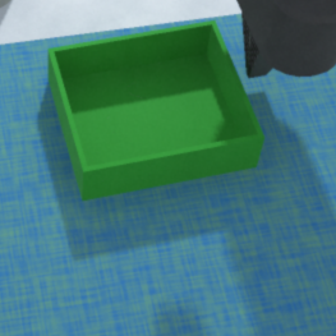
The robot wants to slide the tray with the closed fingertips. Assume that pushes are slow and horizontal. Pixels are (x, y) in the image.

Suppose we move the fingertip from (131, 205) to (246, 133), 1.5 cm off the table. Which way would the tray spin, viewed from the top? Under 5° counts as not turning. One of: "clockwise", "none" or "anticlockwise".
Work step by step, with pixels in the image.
In the image, it goes mostly right.
The center of mass is at (150, 112).
The push's line passes below the center of mass.
Pushing right, below the center of mass, turns it counterclockwise.
Answer: anticlockwise
